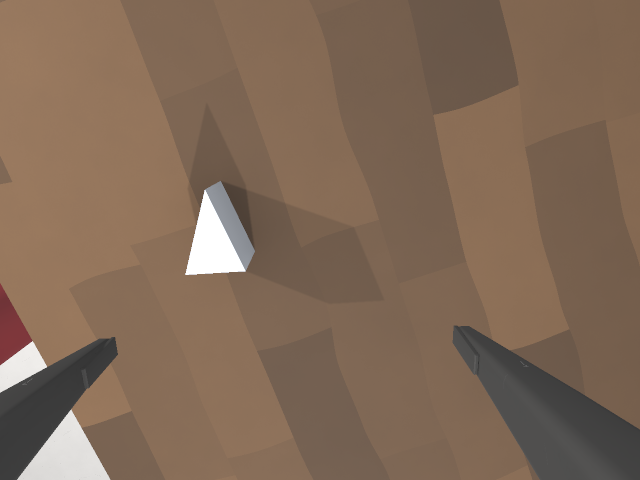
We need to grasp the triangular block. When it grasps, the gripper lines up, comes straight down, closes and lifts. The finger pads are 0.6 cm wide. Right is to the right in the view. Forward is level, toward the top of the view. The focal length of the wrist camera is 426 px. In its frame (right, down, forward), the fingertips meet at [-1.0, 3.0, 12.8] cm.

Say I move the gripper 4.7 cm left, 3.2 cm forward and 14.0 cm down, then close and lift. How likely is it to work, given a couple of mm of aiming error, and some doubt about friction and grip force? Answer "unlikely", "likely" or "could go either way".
could go either way

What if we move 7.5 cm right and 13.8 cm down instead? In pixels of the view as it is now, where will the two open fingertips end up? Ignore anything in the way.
[338, 235] and [501, 229]

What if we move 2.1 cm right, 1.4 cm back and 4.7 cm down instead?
[223, 321] and [465, 312]

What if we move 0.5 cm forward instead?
[114, 328] and [454, 317]

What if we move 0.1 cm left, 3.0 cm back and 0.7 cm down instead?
[133, 418] and [435, 407]

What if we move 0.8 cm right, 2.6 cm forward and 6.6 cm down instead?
[196, 217] and [428, 210]

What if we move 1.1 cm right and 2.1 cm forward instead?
[146, 280] and [495, 268]
